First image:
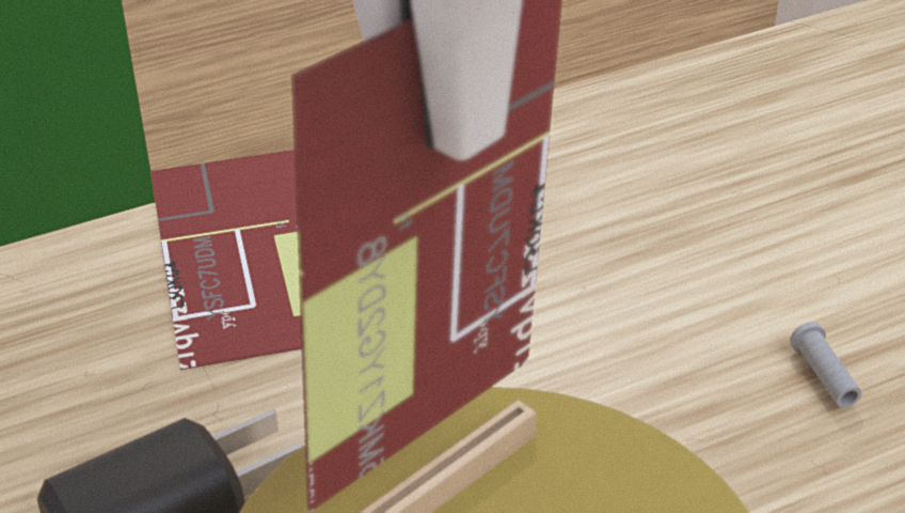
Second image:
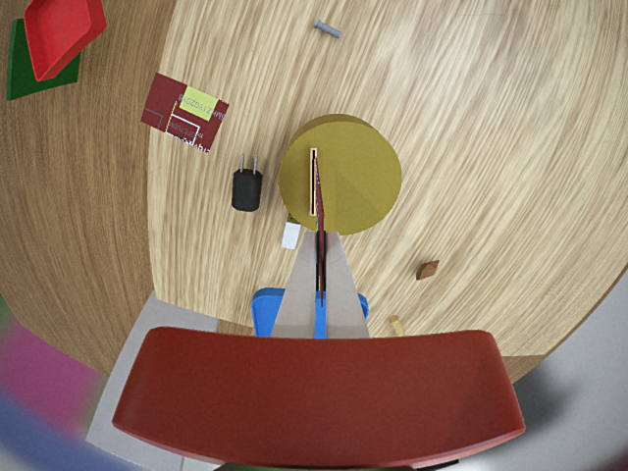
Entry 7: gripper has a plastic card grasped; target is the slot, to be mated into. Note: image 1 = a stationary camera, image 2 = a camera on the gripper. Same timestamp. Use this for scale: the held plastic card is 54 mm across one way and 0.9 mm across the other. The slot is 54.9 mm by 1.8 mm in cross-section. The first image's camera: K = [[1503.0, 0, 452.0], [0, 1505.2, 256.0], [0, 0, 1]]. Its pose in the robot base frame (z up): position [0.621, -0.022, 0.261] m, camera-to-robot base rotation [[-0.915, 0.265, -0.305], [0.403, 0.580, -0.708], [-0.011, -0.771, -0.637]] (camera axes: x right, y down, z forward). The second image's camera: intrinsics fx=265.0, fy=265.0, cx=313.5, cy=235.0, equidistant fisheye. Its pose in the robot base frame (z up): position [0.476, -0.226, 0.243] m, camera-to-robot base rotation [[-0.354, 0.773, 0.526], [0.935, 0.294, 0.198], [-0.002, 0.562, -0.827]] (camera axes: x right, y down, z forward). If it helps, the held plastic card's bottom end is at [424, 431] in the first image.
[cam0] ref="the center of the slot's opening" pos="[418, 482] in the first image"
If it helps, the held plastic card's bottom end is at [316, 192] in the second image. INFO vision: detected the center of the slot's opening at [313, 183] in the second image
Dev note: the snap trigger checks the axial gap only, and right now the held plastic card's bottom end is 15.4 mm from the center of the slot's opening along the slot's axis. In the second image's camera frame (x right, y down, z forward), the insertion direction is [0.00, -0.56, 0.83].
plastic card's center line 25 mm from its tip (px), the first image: [427, 327]
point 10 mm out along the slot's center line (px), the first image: [417, 445]
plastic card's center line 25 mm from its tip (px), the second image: [317, 207]
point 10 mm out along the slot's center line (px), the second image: [313, 189]
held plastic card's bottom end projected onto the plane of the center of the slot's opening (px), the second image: [316, 184]
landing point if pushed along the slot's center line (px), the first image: [426, 490]

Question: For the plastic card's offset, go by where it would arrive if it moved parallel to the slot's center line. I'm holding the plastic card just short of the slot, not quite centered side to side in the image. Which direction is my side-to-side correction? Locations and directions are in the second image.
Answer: Leftward.

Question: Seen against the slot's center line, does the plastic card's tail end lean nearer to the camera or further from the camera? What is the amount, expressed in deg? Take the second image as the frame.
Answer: 2 degrees nearer

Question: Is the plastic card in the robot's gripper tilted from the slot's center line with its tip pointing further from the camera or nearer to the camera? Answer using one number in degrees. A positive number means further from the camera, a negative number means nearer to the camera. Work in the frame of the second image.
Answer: 2

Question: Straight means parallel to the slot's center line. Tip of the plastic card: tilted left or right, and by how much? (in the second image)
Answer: Left by 2°

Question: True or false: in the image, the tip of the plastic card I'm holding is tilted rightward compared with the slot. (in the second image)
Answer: False

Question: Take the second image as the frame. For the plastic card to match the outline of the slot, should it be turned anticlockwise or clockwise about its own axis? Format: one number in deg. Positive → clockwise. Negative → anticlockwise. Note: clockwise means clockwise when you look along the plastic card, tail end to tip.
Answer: 1

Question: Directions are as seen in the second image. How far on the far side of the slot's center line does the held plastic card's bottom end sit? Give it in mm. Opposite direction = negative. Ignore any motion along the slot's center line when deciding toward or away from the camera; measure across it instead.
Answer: 0.2

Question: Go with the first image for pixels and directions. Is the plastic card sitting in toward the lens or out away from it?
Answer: in

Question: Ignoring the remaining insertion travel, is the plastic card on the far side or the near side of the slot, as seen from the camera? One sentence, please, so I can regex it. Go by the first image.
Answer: It is on the near side.
